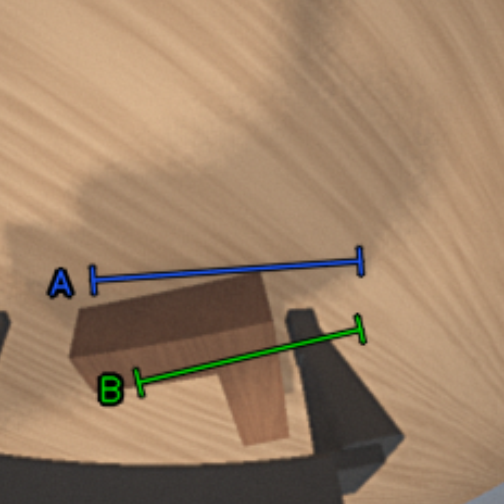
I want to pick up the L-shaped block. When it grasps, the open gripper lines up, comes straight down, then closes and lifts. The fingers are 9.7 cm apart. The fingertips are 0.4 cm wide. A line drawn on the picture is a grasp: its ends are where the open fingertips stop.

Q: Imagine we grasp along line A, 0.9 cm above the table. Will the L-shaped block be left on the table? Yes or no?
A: Yes
